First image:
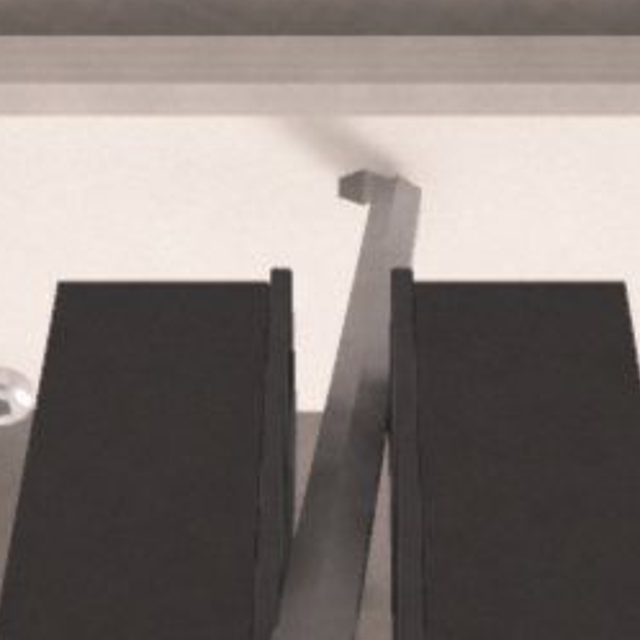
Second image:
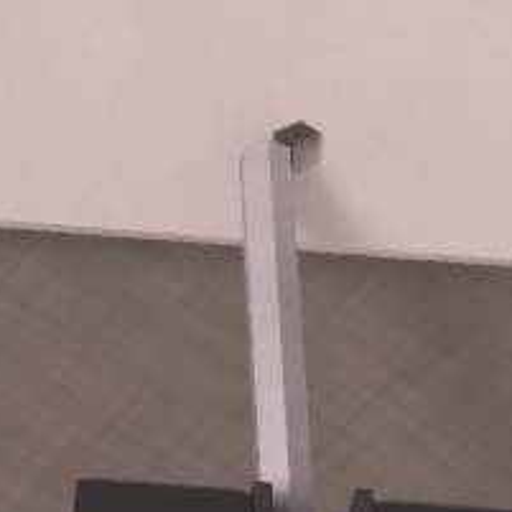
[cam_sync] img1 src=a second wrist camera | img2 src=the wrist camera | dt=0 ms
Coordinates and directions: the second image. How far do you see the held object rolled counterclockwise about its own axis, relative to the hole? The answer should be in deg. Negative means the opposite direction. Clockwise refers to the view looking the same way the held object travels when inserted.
0
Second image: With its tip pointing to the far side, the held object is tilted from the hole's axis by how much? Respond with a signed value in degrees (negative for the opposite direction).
-31
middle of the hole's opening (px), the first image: (363, 187)
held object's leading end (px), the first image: (397, 199)
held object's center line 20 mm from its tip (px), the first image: (373, 328)
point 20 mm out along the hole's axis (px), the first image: (364, 441)
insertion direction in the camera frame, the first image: [0.00, -0.78, 0.63]
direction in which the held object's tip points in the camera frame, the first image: [0.09, -0.35, 0.93]
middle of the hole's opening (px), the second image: (297, 147)
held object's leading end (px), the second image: (264, 151)
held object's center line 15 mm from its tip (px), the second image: (276, 350)
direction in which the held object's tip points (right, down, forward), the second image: [-0.03, -0.95, 0.32]
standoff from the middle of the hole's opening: 1.0 mm
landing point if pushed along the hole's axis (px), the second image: (263, 144)
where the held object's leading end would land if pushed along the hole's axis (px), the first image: (397, 187)
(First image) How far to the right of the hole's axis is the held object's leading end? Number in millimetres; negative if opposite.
2.4
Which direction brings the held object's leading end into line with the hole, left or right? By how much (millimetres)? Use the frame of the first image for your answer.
left, 2.4 mm
